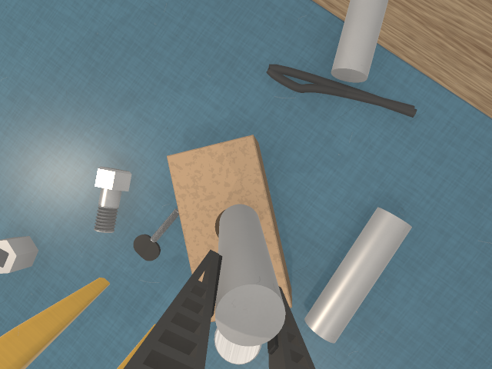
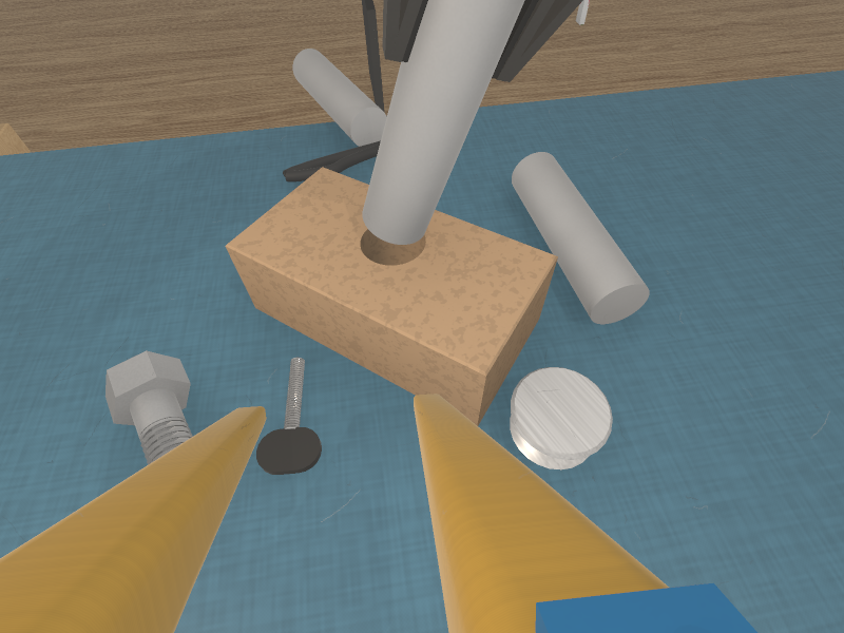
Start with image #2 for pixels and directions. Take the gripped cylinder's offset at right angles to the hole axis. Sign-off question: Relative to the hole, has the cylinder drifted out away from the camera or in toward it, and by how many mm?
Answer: Out away from the camera, 5.4 mm
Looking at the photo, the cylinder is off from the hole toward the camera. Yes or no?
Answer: No
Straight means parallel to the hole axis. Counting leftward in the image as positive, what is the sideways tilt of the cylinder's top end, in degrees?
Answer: -18°
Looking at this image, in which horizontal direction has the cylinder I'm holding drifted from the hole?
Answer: To the right.
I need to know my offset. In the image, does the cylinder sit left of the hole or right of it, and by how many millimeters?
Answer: Right of it, 1.5 mm
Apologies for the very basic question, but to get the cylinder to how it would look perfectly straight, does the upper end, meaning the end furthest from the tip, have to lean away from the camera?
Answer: Yes
